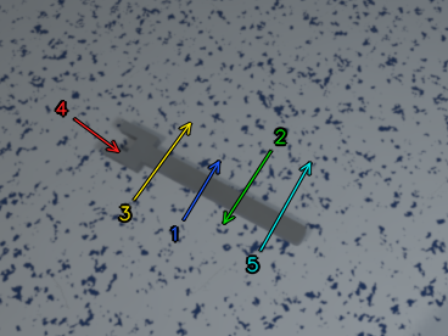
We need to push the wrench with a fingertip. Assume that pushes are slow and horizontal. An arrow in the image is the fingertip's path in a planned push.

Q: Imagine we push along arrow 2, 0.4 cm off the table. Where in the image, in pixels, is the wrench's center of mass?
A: (196, 180)

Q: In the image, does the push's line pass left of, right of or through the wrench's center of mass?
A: Right of it

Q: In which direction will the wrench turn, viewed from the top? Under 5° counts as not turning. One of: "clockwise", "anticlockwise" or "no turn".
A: clockwise
